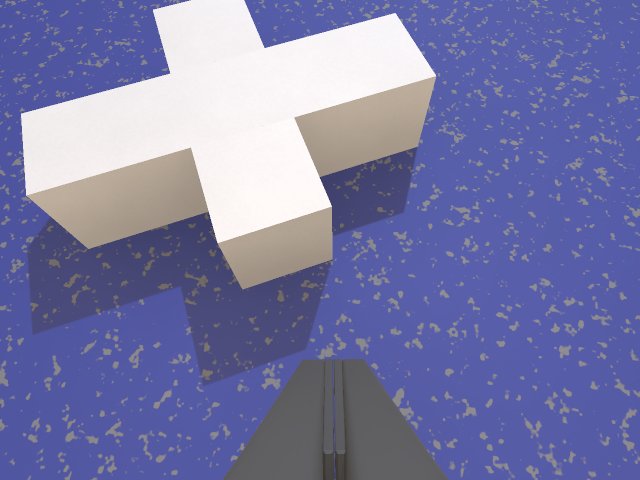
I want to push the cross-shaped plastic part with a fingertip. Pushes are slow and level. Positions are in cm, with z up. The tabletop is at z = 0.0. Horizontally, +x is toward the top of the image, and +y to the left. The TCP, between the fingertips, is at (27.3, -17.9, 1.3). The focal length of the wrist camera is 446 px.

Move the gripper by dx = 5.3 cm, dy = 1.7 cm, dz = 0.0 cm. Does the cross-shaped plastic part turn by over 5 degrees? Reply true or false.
false

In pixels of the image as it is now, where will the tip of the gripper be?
(268, 188)
